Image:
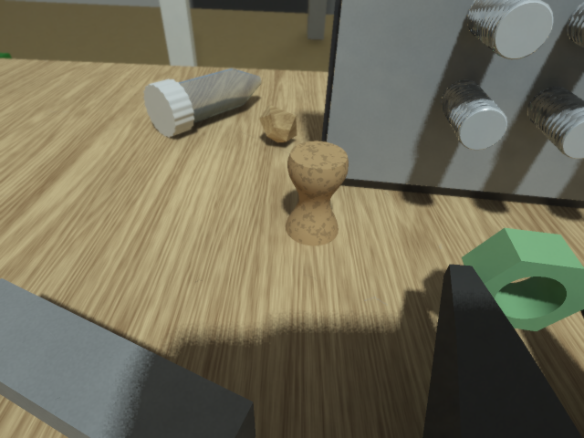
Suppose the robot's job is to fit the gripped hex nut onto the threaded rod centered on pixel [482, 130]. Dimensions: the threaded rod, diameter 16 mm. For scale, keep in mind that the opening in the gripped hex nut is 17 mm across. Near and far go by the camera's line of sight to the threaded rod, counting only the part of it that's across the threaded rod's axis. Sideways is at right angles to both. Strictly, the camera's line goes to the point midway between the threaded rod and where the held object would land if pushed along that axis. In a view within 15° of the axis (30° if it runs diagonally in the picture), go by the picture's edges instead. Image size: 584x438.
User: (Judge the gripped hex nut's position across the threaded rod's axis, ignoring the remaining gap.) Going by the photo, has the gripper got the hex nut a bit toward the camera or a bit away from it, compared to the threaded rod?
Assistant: A bit away from the camera, 21.7 mm.
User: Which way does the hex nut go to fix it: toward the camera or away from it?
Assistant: Toward the camera, 21.7 mm.
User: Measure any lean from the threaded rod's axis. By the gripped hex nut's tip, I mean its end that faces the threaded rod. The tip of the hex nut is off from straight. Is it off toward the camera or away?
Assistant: away
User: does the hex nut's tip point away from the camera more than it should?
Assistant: yes
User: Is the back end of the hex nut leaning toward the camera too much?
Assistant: Yes
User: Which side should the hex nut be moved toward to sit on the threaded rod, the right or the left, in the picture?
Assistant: right
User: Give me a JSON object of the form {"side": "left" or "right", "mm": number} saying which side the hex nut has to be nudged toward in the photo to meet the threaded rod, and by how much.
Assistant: {"side": "right", "mm": 11.8}
